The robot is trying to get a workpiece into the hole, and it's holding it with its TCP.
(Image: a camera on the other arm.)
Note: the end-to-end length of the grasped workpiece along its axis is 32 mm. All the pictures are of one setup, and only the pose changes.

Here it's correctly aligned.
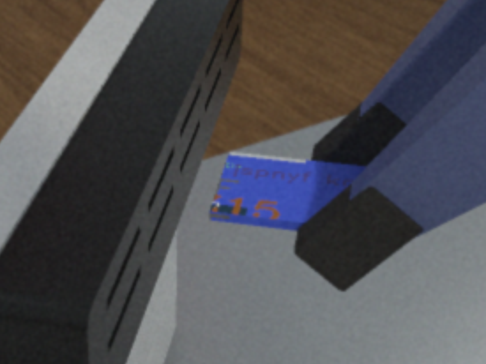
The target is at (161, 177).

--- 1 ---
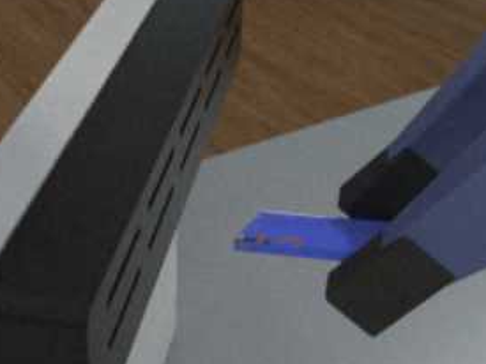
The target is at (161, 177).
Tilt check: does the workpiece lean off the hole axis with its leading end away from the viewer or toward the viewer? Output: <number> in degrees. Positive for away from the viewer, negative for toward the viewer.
+8

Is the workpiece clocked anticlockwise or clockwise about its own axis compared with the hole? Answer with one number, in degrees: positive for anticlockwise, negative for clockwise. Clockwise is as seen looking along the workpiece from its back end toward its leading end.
-17

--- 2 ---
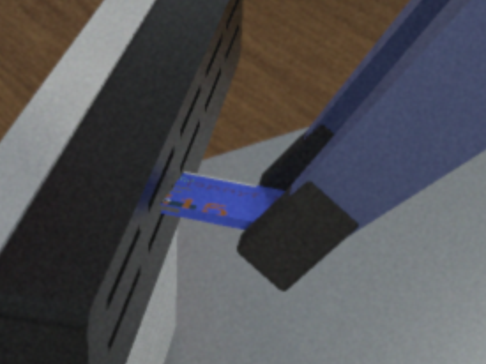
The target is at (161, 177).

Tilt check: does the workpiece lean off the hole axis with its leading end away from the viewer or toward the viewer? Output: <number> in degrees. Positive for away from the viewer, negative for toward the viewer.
-1

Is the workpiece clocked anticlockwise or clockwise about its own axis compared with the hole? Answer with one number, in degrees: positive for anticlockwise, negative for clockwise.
-14

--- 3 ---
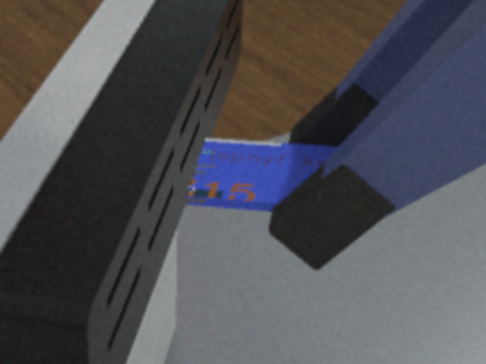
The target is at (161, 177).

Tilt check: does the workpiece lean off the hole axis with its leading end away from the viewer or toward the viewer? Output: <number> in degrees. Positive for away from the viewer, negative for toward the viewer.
0

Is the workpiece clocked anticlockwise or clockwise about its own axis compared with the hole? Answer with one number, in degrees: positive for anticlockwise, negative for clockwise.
0

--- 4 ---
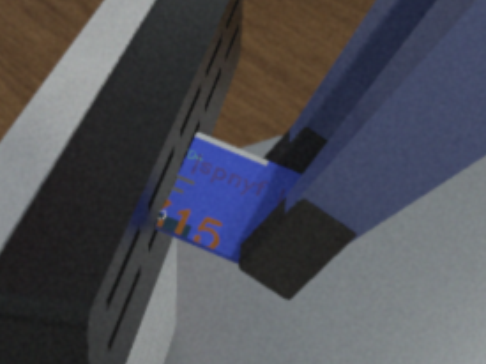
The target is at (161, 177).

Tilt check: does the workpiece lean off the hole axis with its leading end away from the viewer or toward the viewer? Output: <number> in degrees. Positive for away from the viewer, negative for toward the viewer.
-6

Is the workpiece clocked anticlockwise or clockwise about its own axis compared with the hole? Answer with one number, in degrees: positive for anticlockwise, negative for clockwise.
+28

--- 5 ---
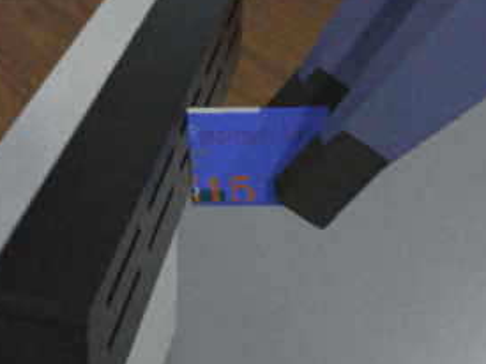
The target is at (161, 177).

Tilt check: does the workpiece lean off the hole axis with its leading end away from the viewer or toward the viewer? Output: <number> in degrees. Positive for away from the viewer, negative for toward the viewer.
-14

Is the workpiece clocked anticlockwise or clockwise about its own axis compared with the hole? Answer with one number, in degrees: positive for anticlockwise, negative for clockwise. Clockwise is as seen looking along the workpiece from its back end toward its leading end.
+28

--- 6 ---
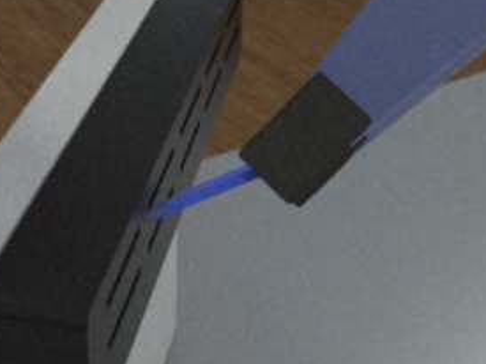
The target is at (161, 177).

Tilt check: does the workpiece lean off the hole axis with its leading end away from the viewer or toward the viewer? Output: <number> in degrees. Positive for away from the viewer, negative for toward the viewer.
+17

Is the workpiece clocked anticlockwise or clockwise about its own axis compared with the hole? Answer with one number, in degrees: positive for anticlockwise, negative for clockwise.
-21

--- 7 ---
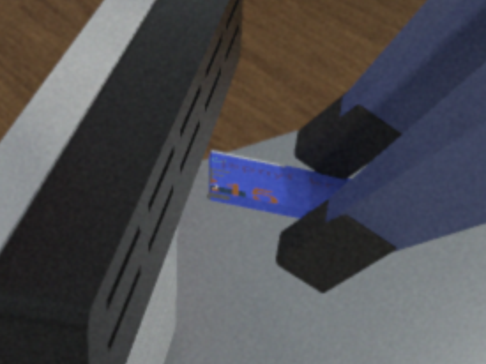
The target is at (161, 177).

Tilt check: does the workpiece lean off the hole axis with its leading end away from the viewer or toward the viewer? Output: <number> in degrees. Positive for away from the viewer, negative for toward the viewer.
-12

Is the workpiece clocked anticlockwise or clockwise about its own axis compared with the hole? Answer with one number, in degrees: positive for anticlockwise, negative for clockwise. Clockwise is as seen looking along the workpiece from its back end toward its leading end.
-11
